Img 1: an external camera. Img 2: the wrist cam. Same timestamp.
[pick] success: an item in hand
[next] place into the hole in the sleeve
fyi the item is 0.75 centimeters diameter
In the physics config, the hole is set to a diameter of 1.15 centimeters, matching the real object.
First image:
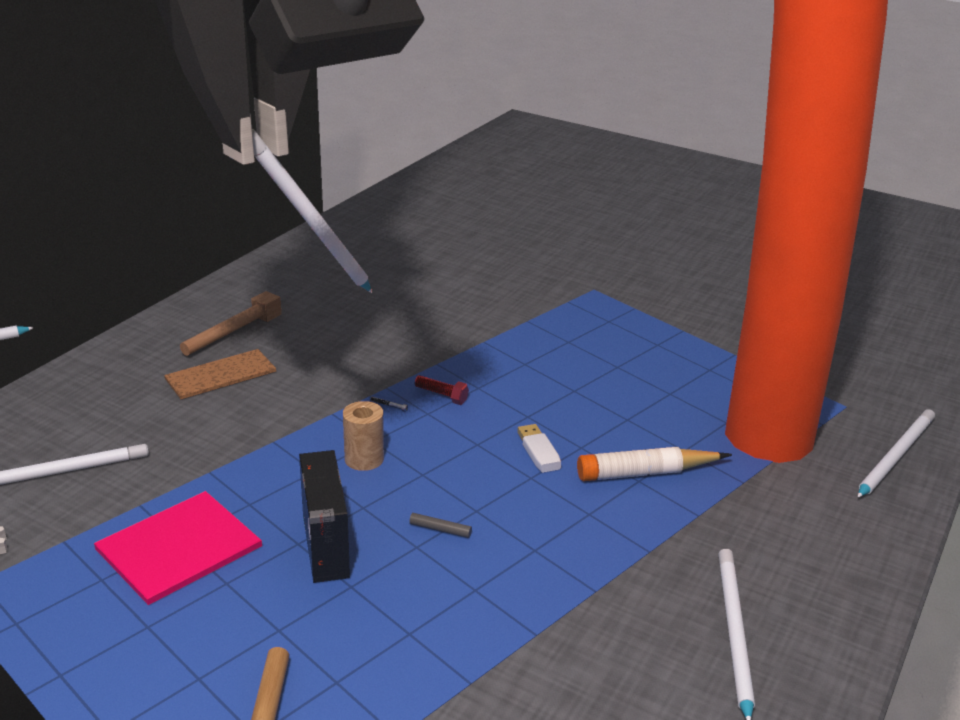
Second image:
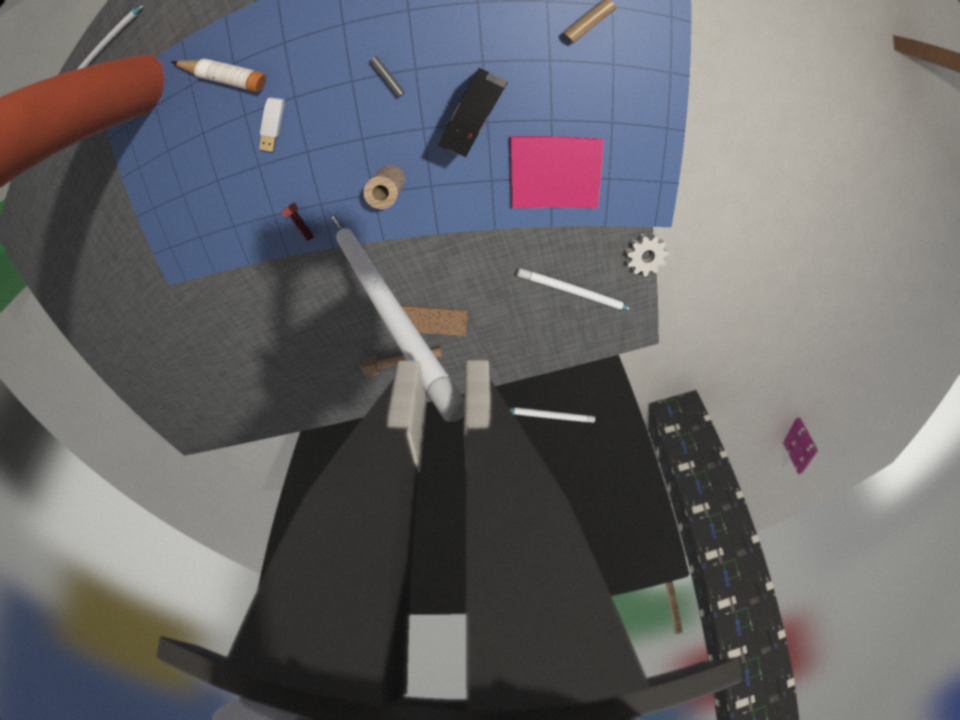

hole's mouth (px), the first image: (363, 412)
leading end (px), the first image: (371, 292)
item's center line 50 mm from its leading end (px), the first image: (320, 226)
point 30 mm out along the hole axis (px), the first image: (361, 367)
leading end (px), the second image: (338, 226)
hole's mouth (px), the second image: (380, 193)
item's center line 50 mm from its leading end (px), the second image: (373, 283)
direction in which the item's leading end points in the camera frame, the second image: [-0.53, -0.68, 0.51]
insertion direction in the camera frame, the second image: [-0.02, -0.69, 0.72]
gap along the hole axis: 82.0 mm
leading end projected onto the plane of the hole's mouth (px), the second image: (378, 178)
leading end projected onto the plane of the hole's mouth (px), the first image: (374, 420)
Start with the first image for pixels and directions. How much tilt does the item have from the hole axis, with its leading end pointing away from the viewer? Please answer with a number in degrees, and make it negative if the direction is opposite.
+12
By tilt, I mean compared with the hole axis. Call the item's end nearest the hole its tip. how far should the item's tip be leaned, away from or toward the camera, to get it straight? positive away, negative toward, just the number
-12°
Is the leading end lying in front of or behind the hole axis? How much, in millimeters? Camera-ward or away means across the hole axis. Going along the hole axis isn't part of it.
in front, 8.3 mm
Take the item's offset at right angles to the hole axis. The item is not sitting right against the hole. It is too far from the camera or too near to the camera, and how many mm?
Too near to the camera, by 8.3 mm.
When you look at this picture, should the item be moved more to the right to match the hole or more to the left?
left
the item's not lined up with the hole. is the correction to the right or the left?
to the left
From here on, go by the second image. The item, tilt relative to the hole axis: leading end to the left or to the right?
left
